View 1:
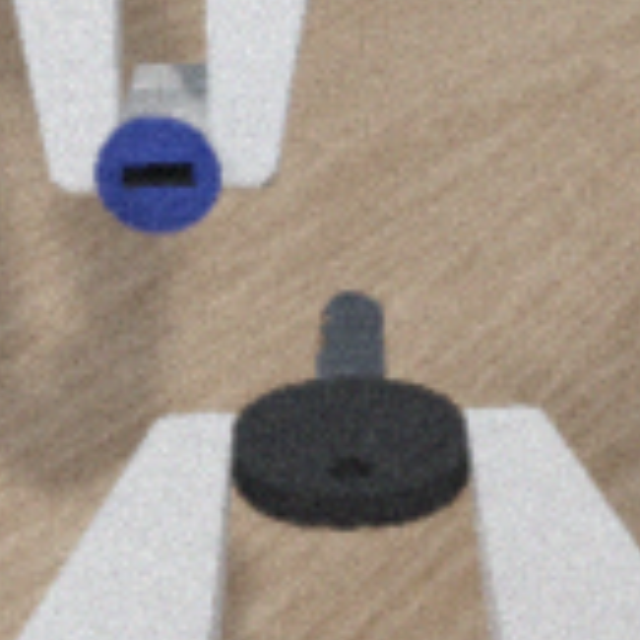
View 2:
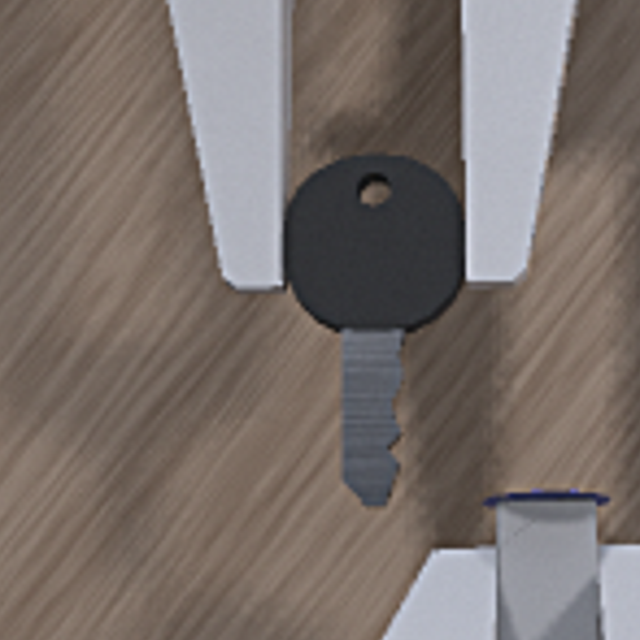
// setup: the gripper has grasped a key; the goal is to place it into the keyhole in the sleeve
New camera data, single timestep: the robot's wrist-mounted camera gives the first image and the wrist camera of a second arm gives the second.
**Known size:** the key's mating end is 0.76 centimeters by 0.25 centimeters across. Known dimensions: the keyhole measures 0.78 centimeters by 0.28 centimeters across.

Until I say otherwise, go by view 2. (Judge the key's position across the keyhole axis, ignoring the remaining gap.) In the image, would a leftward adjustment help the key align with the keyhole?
No

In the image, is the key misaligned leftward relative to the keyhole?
Yes

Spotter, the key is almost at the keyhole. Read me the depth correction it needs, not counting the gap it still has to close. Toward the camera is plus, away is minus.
+15.6 mm
